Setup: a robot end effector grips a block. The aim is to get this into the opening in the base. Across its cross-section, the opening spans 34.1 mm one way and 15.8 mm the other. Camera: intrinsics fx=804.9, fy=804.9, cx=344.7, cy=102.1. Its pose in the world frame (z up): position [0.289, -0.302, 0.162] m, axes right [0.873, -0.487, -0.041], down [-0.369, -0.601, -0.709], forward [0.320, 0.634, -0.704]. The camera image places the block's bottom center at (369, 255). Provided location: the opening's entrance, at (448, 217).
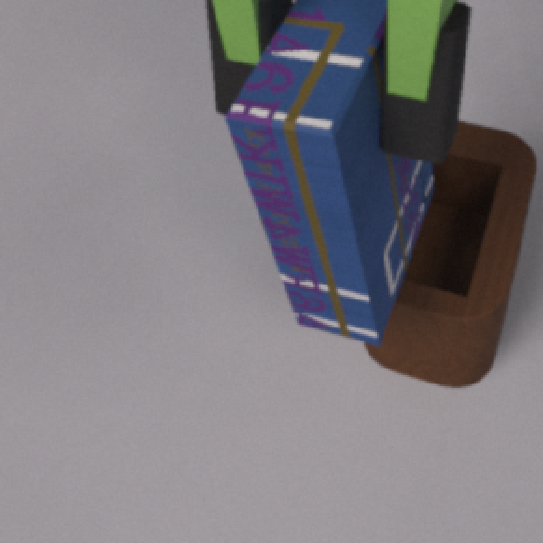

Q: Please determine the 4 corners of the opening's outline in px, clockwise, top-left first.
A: (432, 150), (503, 165), (467, 297), (387, 275)
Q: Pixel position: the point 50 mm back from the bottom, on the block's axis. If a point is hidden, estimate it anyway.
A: (327, 47)
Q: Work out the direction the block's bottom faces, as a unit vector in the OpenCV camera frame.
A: [0.13, 0.69, 0.71]
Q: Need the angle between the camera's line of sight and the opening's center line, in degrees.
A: 37°
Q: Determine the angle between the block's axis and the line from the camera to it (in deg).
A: 34°
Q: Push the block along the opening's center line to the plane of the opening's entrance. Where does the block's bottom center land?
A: (371, 296)
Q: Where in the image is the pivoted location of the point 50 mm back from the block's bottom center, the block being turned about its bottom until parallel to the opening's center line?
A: (362, 41)
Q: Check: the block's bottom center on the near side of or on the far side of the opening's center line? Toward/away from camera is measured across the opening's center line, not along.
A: near side
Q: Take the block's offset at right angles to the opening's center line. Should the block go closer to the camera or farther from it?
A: Farther
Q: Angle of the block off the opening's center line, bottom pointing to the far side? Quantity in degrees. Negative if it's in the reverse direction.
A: 1
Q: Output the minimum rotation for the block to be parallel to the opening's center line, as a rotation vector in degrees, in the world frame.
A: [2, 5, 0]
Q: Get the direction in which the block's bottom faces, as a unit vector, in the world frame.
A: [0.09, -0.03, -1.00]
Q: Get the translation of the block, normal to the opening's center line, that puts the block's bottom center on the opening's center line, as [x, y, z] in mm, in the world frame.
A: [22.9, 7.8, 0.0]
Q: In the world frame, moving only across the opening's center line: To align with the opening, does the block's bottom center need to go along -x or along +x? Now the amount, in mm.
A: +x, 23 mm
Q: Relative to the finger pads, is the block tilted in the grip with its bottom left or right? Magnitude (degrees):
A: right, 4°
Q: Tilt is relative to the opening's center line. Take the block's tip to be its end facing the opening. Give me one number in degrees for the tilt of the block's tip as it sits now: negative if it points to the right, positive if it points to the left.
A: -5°
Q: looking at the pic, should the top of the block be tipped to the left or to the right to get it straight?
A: right
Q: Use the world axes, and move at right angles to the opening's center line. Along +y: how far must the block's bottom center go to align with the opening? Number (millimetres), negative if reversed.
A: 8
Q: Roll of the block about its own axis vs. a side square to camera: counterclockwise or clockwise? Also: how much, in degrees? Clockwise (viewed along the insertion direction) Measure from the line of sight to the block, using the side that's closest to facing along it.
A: clockwise, 28°
